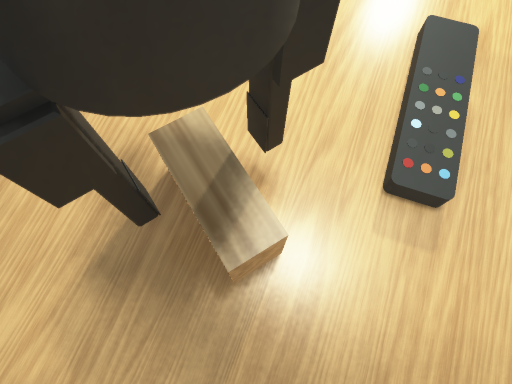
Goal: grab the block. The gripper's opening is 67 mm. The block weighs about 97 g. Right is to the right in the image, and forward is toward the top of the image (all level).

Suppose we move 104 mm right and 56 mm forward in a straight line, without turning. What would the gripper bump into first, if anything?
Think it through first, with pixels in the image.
Path of the gripper's tip: (206, 170) to (378, 89)
Height above the table: 45 mm to 45 mm
After 16 mm, a finger hits the block at (186, 198).
Answer: The block
